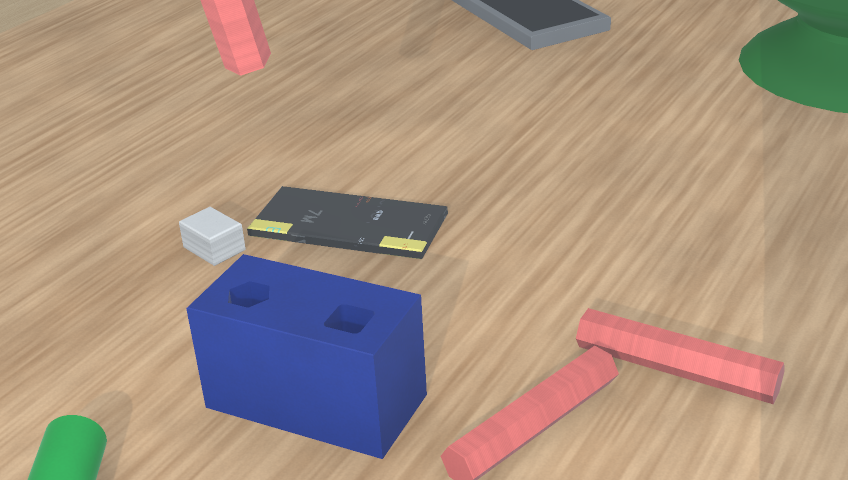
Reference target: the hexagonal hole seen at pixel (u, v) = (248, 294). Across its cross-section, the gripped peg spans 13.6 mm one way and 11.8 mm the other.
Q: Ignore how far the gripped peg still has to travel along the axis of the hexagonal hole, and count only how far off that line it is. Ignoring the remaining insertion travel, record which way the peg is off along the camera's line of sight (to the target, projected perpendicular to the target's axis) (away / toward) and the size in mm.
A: Away, 11.2 mm
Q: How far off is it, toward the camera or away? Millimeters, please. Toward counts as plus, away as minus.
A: -11.2 mm
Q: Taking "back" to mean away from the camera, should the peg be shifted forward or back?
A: forward
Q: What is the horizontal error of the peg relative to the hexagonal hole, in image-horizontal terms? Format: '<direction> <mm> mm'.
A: right 9.7 mm
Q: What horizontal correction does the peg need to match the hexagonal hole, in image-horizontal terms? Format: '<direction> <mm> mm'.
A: left 9.7 mm
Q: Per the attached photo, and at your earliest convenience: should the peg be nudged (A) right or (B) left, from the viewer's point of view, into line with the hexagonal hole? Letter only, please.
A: B
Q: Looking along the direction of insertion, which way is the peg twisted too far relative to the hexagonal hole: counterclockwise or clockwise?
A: clockwise
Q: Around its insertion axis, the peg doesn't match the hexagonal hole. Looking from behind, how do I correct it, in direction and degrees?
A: Counter-clockwise by 19°
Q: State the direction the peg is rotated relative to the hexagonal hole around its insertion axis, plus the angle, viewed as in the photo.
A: clockwise, 19°
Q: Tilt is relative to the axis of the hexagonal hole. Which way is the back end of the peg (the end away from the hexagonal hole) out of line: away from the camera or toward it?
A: Toward it
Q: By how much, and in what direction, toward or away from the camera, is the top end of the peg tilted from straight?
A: 11° toward the camera
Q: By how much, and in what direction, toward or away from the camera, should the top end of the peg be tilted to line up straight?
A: 11° away from the camera
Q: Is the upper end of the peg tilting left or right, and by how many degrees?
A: Left, 9 degrees
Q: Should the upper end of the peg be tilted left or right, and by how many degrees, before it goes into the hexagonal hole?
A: Right, 9 degrees
